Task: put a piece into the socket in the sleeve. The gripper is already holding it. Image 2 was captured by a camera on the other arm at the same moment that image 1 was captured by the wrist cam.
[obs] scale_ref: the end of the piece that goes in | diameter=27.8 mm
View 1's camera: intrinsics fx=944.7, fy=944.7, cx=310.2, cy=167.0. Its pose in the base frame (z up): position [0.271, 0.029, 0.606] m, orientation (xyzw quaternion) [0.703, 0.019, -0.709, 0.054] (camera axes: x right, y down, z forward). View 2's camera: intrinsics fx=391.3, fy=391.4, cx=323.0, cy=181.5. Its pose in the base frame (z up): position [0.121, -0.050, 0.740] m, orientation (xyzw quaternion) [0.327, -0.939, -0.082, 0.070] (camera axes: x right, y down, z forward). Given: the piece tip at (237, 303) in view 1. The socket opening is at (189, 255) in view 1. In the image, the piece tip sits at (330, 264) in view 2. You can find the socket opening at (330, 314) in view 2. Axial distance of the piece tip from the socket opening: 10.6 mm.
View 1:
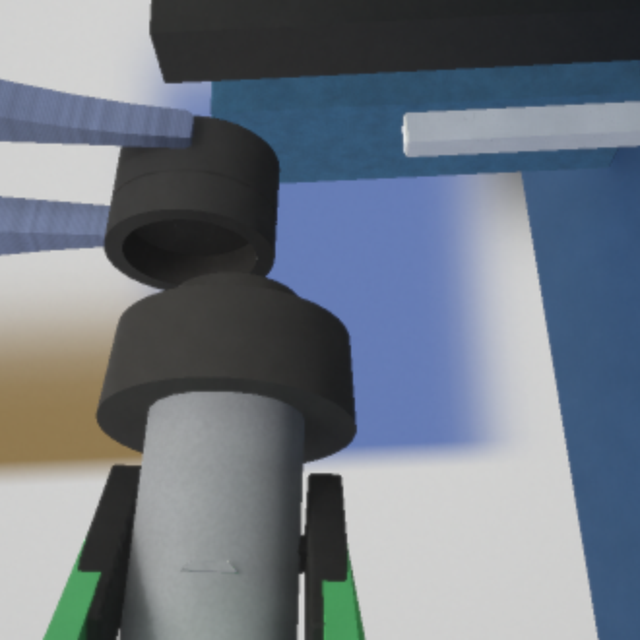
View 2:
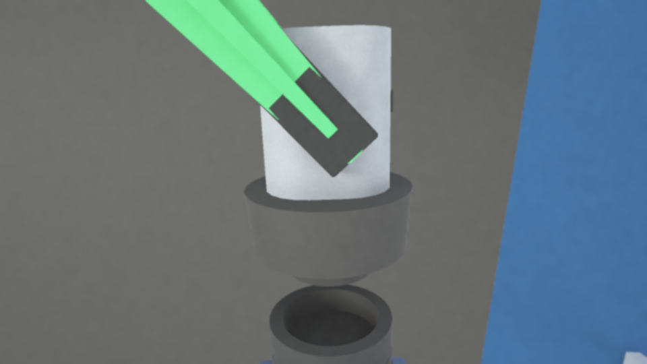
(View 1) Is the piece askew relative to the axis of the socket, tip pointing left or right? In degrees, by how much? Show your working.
Tip at (237, 303)
50 mm back along its center line: (216, 559)
If it were straight, that would be at (216, 559)
The difference has a component of 0.0 px left
At about 5.71 px/mm, that's 0.0 / 5.71 = 0.0 mm
Its rear end leans asin(0.0 / 50) = 0° that way
=> 0°
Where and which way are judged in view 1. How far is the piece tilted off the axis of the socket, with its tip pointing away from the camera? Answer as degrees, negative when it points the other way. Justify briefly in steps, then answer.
Tip at (237, 303)
50 mm back along its center line: (216, 559)
If it were straight, that would be at (216, 559)
The difference has a component of 0.0 px towards the camera
At about 1.35 px/mm, that's 0.0 / 1.35 = 0.0 mm
Its rear end leans asin(0.0 / 50) = 0° that way
=> 0
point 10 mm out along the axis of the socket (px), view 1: (184, 297)
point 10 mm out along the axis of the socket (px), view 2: (329, 284)
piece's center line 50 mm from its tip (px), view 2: (325, 103)
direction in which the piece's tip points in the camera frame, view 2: [0.03, 0.96, 0.26]
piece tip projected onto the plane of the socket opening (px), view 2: (331, 294)
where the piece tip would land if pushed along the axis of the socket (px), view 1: (240, 258)
